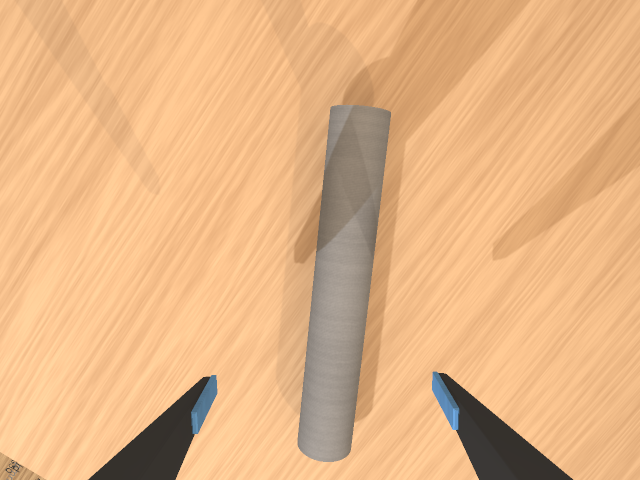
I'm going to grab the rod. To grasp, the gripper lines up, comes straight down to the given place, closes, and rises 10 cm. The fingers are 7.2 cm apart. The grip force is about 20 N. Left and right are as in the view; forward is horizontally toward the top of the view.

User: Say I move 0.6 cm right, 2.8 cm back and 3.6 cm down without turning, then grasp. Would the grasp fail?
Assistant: No.

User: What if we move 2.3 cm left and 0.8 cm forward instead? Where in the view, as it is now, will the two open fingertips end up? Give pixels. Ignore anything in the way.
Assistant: [148, 361] and [364, 358]

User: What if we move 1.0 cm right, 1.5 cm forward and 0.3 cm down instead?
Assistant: [246, 338] and [459, 335]

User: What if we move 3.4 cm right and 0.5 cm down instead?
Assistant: [319, 376] and [526, 373]

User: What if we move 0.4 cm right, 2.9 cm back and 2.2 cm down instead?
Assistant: [243, 425] and [424, 422]

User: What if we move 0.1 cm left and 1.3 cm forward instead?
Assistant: [211, 348] and [428, 345]
